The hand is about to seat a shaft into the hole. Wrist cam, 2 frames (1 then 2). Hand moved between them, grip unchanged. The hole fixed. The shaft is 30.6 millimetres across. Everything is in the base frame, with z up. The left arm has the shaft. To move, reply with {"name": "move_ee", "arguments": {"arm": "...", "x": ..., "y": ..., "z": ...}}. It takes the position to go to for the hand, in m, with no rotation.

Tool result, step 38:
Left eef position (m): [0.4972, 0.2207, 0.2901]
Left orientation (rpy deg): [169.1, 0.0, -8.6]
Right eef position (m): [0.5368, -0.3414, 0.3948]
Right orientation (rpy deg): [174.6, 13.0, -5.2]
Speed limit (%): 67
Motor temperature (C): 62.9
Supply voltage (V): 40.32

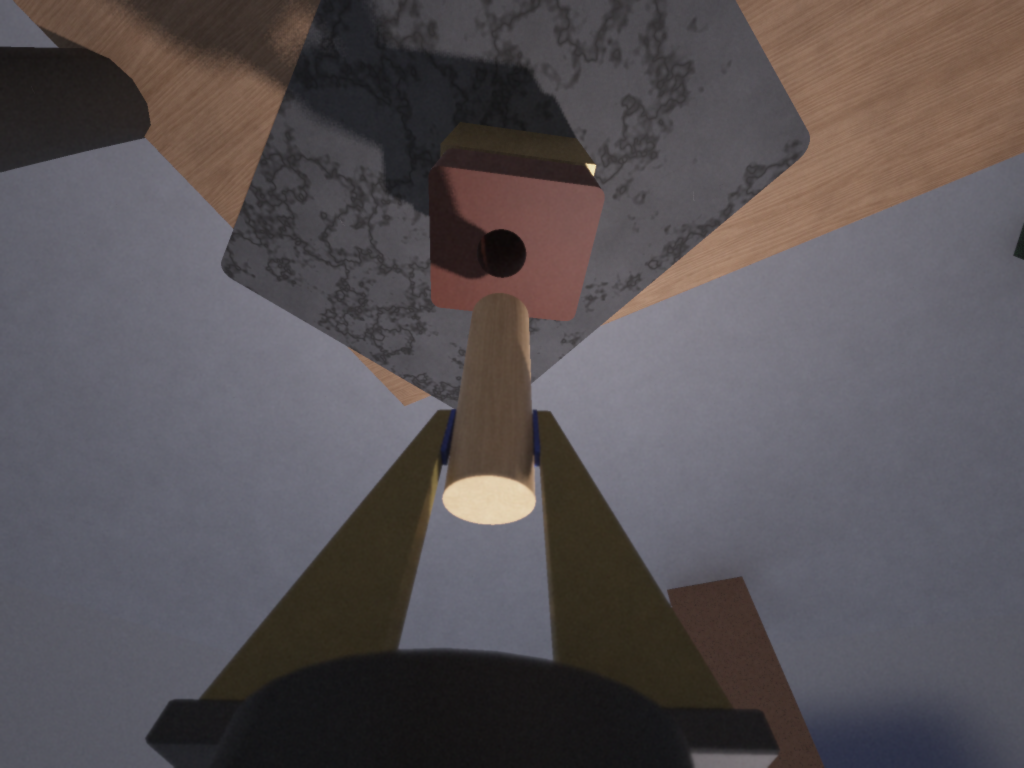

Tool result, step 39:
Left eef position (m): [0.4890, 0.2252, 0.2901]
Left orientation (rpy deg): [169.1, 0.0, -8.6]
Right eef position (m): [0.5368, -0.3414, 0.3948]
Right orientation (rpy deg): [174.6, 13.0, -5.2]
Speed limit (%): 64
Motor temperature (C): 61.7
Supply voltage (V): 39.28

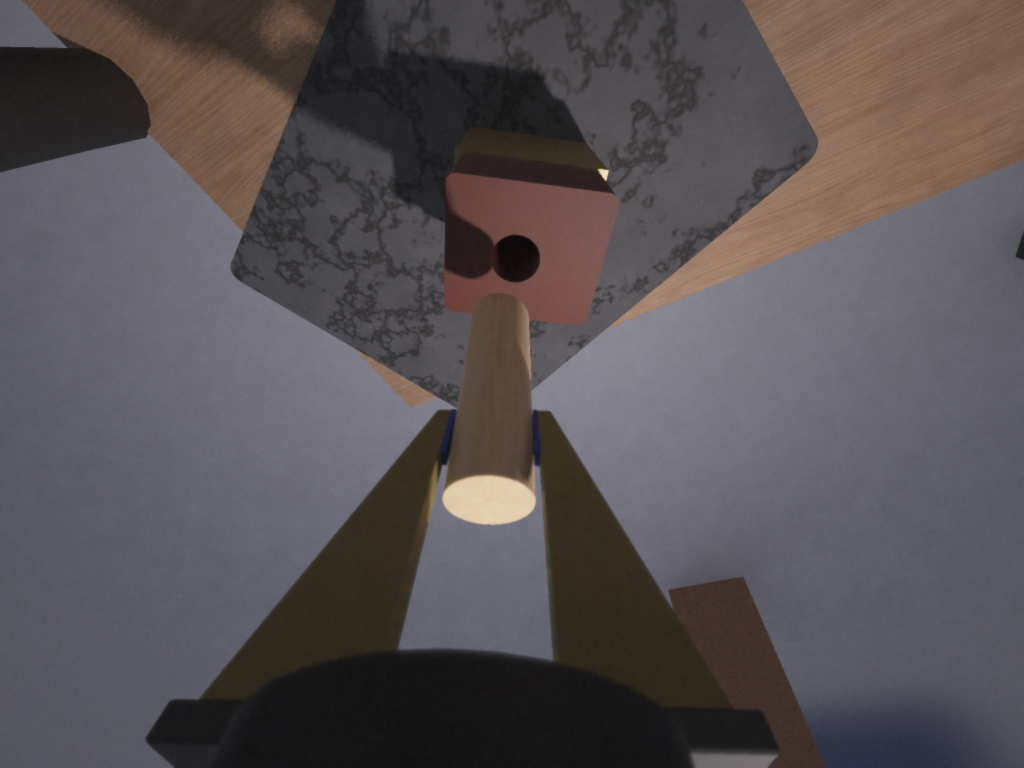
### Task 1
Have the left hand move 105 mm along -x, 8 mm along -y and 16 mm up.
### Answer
{"name": "move_ee", "arguments": {"arm": "left", "x": 0.3840, "y": 0.2172, "z": 0.3061}}
